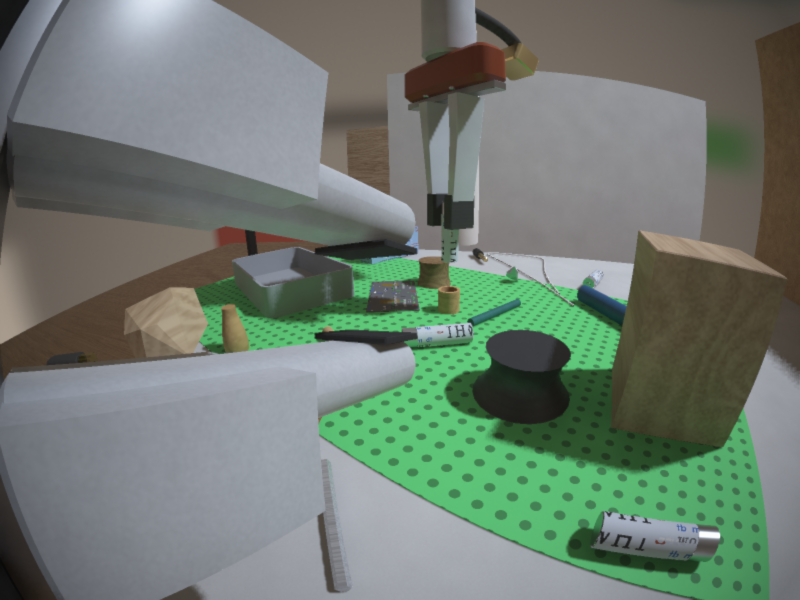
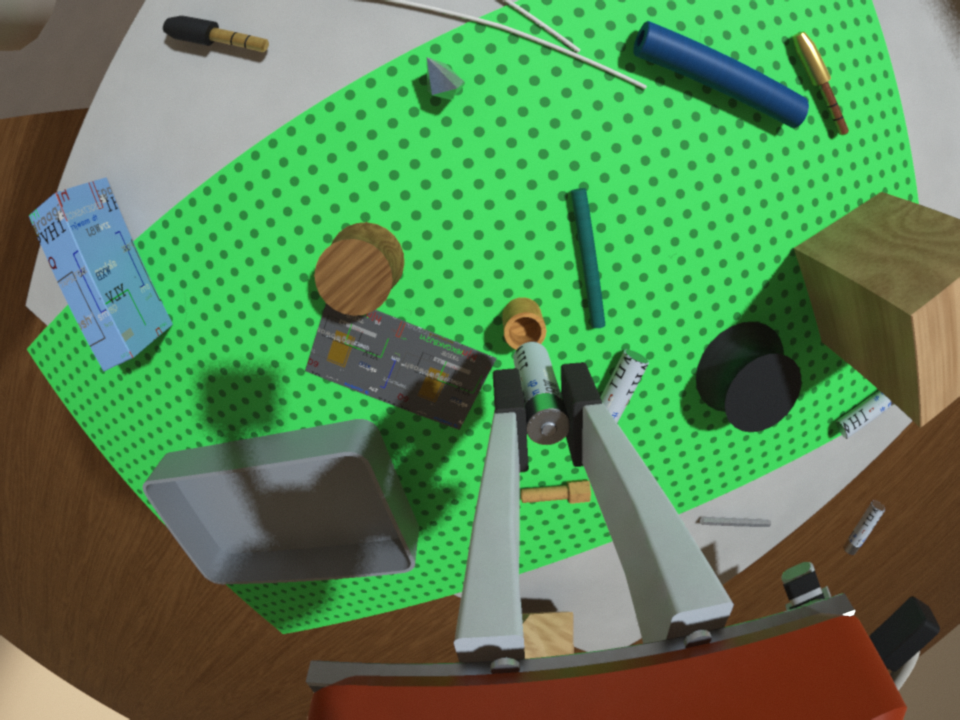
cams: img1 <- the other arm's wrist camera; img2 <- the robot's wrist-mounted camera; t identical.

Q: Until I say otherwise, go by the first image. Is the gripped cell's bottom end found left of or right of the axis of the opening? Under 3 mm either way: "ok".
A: ok

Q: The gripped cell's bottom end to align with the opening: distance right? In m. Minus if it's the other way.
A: 0.0000
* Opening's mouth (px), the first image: [449, 289]
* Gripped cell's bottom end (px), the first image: [449, 260]
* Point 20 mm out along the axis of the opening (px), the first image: [449, 267]
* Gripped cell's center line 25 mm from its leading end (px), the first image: [450, 231]
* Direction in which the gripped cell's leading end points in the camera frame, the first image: [0.02, 0.93, 0.38]
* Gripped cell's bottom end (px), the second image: [530, 357]
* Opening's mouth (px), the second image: [525, 332]
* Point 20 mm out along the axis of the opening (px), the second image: [529, 351]
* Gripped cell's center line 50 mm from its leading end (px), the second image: [548, 428]
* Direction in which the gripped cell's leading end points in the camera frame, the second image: [-0.04, -0.46, 0.89]
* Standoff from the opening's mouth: 0.0256 m
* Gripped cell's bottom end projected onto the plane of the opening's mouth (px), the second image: [525, 332]
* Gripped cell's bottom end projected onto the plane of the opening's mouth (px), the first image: [449, 289]
